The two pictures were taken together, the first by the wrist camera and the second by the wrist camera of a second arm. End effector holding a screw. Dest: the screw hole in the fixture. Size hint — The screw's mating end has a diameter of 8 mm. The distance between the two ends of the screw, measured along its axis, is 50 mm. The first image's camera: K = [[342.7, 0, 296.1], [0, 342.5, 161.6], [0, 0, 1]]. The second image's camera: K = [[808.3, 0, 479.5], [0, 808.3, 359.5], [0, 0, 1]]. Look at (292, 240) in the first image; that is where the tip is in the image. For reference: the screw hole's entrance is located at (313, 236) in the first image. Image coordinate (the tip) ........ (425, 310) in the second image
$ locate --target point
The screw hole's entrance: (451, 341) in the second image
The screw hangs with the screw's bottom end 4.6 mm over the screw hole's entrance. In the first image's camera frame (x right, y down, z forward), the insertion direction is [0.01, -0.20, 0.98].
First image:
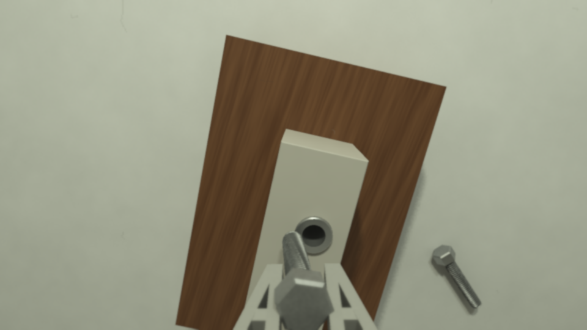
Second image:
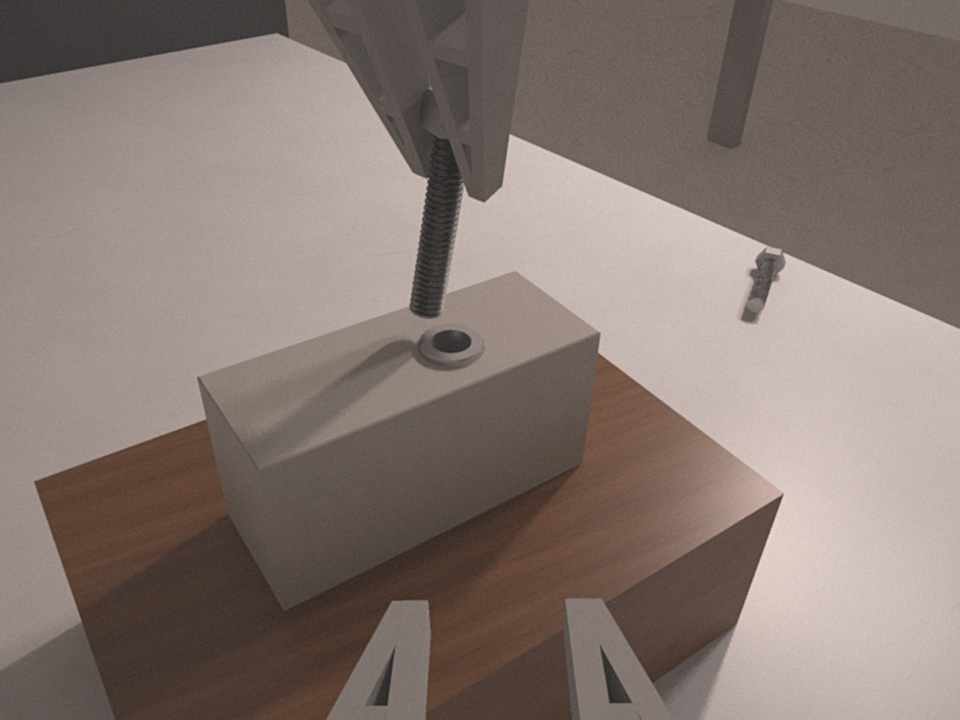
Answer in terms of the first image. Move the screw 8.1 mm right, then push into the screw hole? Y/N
No. Tilt the screw's rear end 5° left and 7° farther from the camera, pivoting on its tip. Then make that move, and guide it straight in.
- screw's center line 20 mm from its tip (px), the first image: (296, 260)
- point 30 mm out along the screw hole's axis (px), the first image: (317, 276)
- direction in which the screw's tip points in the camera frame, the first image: [-0.07, -0.08, 0.99]
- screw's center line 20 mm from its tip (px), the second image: (438, 231)
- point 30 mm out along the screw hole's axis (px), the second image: (452, 221)
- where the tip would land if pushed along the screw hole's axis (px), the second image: (426, 326)
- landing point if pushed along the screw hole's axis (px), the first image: (292, 235)
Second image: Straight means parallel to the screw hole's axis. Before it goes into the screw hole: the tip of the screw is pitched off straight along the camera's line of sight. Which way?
Toward the lens
